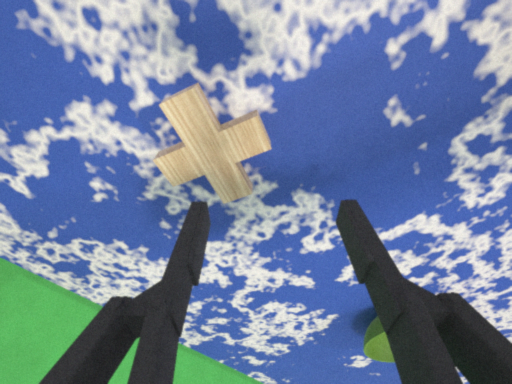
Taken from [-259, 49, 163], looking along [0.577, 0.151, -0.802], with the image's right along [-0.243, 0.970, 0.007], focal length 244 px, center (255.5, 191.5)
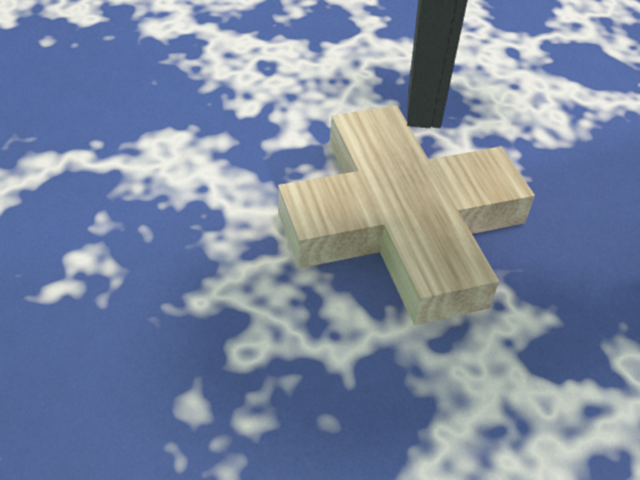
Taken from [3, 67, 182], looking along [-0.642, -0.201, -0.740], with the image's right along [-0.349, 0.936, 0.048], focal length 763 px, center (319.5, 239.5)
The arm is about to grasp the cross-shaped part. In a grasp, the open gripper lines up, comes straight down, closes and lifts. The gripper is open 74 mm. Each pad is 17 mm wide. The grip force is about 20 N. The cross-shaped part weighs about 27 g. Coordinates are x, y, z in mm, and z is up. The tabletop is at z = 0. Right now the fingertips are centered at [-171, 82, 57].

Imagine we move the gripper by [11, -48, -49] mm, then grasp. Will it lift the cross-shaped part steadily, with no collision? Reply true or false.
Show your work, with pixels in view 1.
Open fingertips: [152, 167] and [253, 166]
Their height above the table: 8 mm
Way in: clear.
The fingers overlap it by 5 mm from their tips.
Width at the pads: 62 mm
Once gripped, the pads press on it about 20° from head-on.
Weight: about 27 g
Center of mass: [212, 150], 14 mm horizontally from the middle of where it's gripped
The pads can hold that.
Answer: true

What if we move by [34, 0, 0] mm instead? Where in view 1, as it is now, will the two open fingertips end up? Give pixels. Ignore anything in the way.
[202, 250] and [315, 249]

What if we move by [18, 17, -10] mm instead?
[234, 226] and [346, 225]

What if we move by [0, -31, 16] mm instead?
[141, 223] and [289, 221]
